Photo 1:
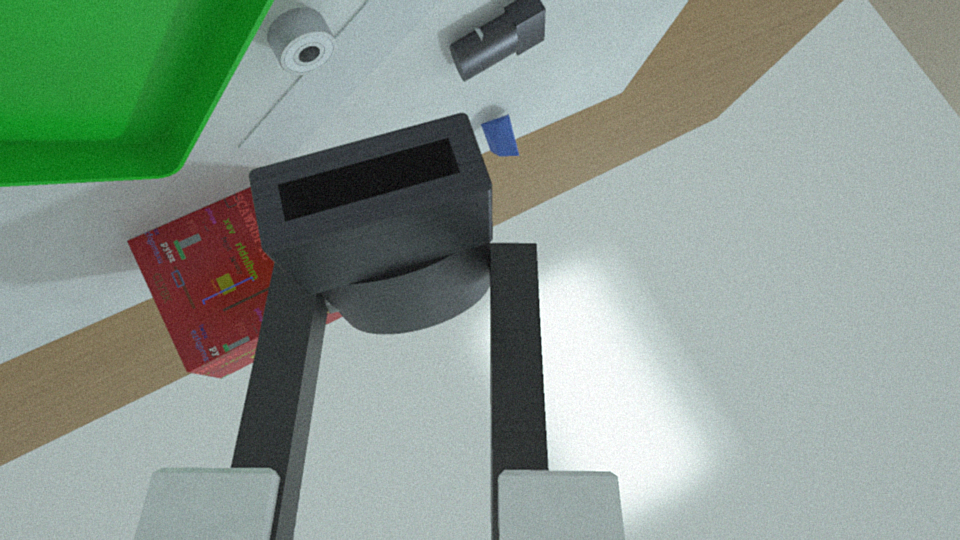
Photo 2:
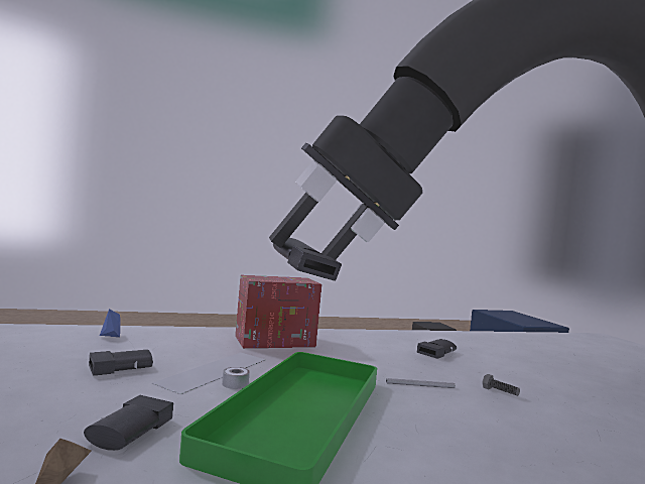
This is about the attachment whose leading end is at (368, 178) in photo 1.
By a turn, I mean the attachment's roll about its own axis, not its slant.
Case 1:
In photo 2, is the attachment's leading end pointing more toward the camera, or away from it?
toward
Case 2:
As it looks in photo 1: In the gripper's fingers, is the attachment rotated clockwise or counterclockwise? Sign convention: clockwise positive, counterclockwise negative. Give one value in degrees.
-17
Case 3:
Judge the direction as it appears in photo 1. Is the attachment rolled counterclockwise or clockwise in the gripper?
counterclockwise
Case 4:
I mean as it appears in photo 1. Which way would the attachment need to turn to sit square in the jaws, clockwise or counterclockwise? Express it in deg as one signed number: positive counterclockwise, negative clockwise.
-17
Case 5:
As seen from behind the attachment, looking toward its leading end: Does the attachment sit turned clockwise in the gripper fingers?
yes
